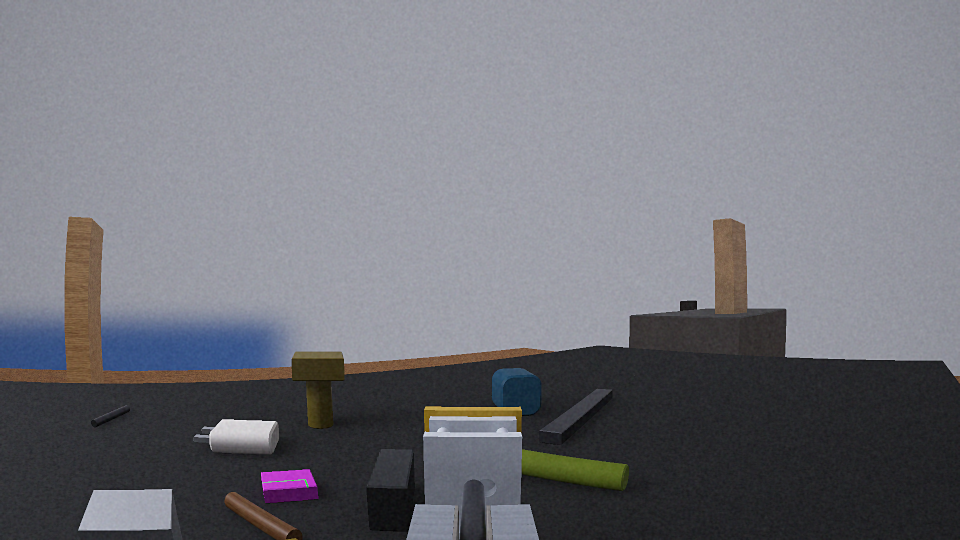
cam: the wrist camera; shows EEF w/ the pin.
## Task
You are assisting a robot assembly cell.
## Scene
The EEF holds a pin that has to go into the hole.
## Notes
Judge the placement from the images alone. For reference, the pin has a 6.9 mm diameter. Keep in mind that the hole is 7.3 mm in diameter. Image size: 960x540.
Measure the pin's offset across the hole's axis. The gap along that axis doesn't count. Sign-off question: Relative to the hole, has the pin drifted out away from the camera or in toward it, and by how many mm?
In toward the camera, 5.2 mm
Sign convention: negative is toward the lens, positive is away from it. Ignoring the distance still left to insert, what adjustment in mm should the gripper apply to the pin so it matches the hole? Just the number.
5.2
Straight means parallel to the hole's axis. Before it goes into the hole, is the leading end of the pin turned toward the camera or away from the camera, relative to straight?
away
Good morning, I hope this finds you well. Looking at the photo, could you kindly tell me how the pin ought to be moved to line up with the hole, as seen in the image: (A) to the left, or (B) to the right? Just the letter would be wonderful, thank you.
B
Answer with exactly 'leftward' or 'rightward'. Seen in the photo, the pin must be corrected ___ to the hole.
rightward
